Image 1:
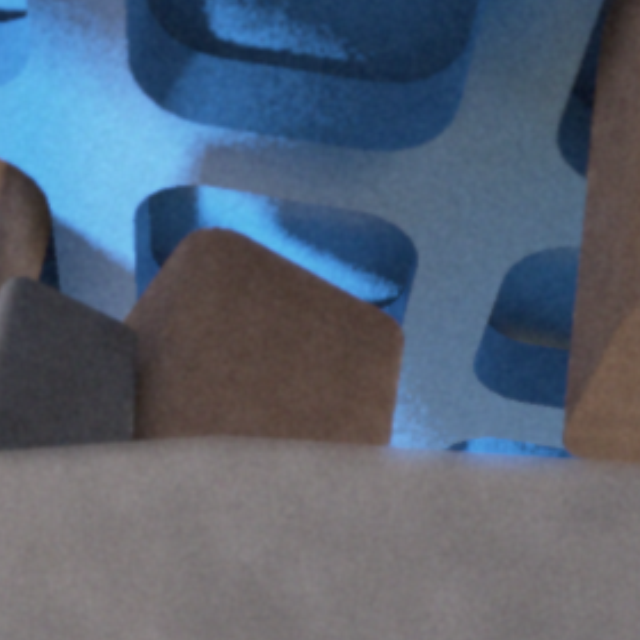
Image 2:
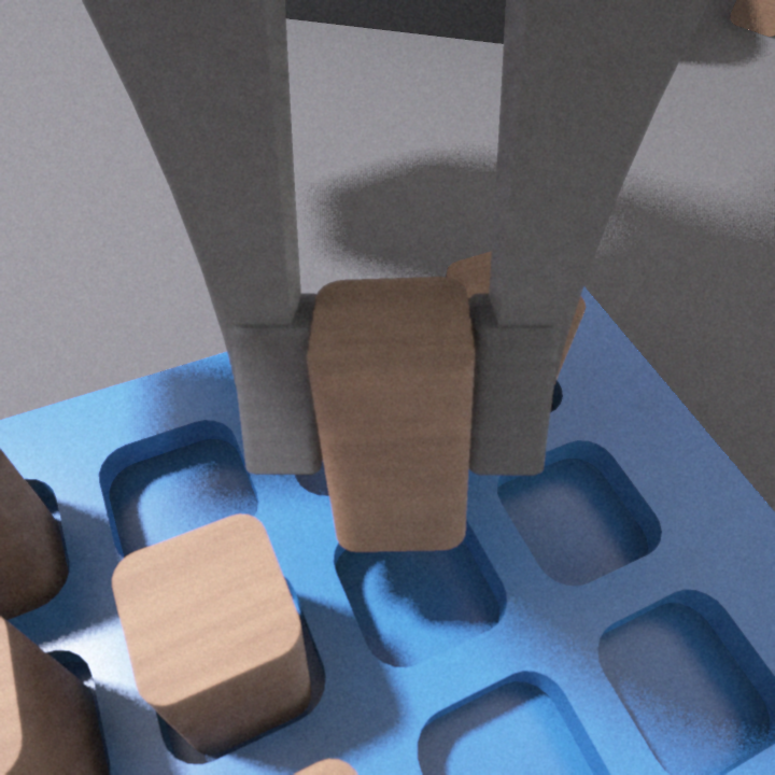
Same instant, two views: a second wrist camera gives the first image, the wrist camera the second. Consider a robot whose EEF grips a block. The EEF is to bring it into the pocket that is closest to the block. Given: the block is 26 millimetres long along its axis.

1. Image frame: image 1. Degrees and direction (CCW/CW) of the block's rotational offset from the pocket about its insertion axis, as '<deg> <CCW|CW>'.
25 CW

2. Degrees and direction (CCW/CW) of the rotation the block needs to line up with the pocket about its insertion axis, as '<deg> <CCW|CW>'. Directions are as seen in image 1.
25 CCW

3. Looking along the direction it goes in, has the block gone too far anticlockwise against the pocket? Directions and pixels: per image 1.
No

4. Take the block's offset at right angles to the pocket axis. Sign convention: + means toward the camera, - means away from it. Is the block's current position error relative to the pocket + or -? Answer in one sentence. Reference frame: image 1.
The error is +.

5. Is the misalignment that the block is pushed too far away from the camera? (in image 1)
No

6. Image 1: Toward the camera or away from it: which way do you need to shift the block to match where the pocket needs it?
Away

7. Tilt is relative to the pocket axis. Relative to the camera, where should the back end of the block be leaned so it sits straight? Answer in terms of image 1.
Away from the camera

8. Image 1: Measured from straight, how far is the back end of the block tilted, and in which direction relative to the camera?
12°, toward the camera
